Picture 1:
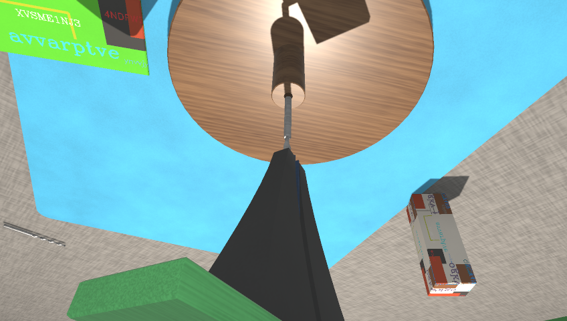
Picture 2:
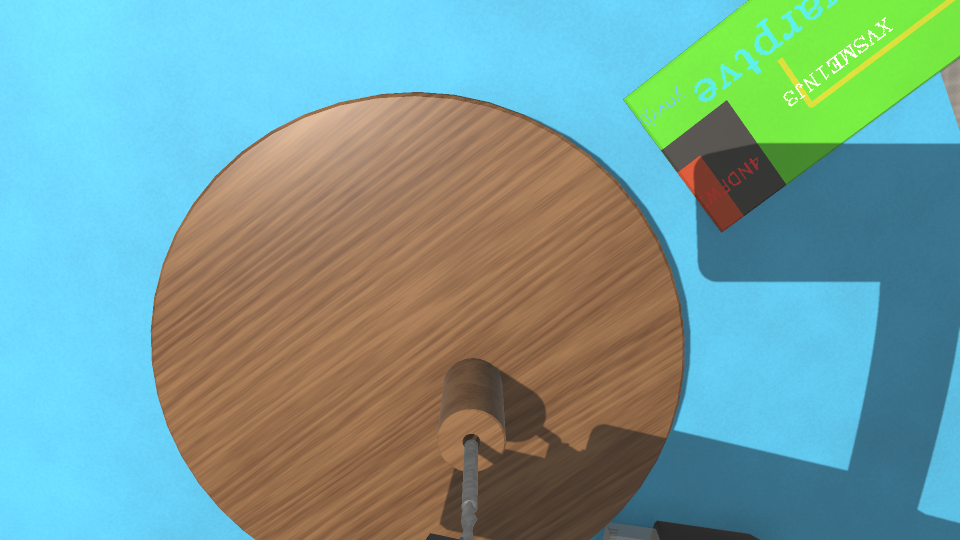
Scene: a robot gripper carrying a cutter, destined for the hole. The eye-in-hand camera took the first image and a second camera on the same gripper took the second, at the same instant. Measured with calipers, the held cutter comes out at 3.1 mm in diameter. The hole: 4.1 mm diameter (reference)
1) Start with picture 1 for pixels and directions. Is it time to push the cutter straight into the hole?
Yes. It's lined up and straight, so push it straight in.
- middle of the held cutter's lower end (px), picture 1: [288, 98]
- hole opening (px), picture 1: [288, 96]
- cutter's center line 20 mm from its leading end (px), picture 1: [287, 128]
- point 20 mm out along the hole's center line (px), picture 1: [287, 125]
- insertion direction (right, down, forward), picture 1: [0.02, -0.74, 0.67]
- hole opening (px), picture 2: [471, 441]
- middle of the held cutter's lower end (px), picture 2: [471, 445]
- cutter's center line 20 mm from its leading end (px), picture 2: [470, 492]
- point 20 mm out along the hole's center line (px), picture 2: [470, 488]
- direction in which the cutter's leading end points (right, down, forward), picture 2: [0.00, -0.25, 0.97]
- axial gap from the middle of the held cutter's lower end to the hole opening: 1.5 mm
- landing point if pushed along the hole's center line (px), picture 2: [471, 441]
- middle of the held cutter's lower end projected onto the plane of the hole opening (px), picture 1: [288, 96]
